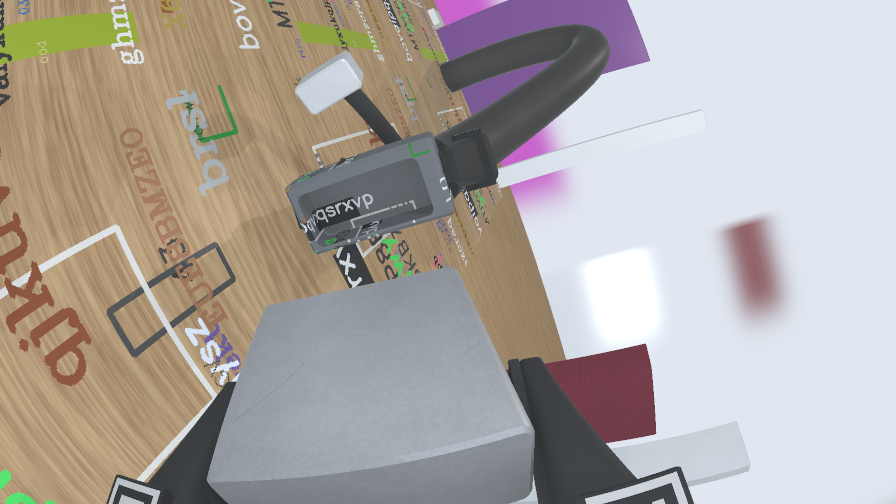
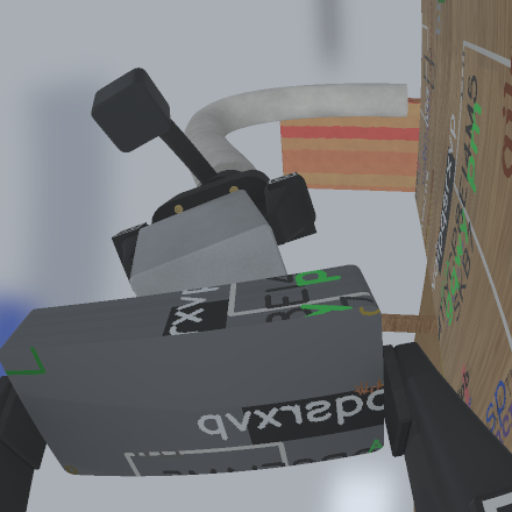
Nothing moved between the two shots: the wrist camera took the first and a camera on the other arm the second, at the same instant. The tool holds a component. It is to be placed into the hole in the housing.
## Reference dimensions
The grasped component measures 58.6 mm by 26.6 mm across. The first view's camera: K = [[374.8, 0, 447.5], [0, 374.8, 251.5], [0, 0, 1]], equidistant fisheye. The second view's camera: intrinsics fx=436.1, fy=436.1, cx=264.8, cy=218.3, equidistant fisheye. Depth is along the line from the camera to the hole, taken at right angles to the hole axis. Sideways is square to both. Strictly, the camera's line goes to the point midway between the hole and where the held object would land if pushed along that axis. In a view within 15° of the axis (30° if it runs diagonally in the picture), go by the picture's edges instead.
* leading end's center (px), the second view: [210, 280]
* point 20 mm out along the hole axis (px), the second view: [217, 316]
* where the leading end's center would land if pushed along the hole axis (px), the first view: [394, 226]

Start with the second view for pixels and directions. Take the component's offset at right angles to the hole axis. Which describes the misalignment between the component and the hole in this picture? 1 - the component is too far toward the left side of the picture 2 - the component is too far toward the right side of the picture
1

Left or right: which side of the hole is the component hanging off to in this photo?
left
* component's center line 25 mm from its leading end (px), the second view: [204, 256]
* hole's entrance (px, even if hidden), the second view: [210, 363]
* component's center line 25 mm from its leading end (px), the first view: [368, 380]
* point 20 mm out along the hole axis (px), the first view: [353, 222]
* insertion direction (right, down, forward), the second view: [0.02, 0.33, -0.94]

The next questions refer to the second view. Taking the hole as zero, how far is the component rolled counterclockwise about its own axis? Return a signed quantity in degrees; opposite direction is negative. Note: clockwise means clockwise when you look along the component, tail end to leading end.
-8.9

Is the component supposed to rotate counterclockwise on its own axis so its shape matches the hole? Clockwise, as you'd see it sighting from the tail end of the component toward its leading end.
yes
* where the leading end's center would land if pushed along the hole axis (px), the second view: [183, 411]

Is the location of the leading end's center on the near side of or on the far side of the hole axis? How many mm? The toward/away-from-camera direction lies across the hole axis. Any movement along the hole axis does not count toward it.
17.0 mm to the far side

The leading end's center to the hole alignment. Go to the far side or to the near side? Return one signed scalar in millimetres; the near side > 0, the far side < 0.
17.0
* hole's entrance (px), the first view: [363, 204]
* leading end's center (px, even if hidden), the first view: [367, 323]

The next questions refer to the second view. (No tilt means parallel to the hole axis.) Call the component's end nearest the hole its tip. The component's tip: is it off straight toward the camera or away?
Toward, by 3.9°.
